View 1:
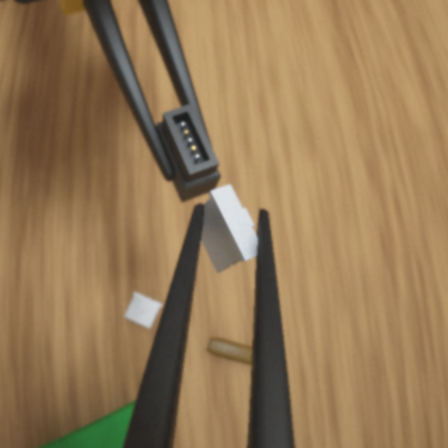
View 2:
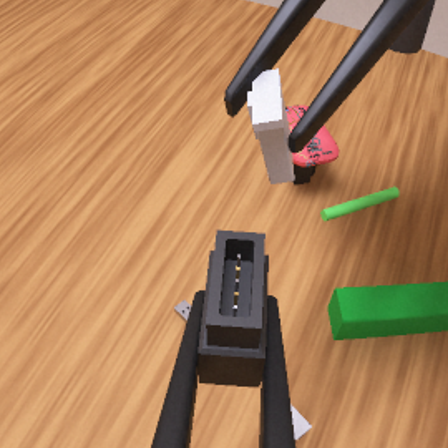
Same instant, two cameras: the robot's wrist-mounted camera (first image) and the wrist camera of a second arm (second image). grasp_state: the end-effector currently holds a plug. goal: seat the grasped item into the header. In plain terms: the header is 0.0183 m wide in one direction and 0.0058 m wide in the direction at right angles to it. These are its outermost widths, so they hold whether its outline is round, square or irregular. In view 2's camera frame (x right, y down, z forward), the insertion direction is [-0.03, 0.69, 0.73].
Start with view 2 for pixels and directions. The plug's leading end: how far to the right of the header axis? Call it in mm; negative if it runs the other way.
6.3

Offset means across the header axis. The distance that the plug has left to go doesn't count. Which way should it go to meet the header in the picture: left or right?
Left

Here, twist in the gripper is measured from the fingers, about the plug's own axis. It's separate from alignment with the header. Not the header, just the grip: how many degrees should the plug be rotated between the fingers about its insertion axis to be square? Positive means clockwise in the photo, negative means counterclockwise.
34°

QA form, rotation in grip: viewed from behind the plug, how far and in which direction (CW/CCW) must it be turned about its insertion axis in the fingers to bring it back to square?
34° CW

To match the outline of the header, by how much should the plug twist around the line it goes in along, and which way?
Clockwise, 2°.

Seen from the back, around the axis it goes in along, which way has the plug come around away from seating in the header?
Counterclockwise

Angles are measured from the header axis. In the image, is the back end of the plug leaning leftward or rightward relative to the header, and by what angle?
Leftward, 15°

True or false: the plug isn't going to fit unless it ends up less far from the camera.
True

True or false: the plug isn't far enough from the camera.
False
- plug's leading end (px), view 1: (210, 242)
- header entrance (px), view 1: (190, 137)
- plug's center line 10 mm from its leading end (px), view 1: (225, 231)
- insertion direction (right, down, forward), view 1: [-0.17, 0.45, 0.87]
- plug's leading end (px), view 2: (281, 157)
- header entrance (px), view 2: (237, 276)
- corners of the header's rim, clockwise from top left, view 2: (226, 238), (254, 240), (250, 317), (218, 315)
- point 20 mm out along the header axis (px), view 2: (242, 204)
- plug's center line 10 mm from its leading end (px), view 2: (273, 123)
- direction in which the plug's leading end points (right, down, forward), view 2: [0.24, 0.69, 0.68]
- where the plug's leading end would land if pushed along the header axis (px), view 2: (280, 163)
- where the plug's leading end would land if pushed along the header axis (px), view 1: (210, 243)

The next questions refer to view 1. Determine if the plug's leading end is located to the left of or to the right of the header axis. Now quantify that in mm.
16.0 mm right
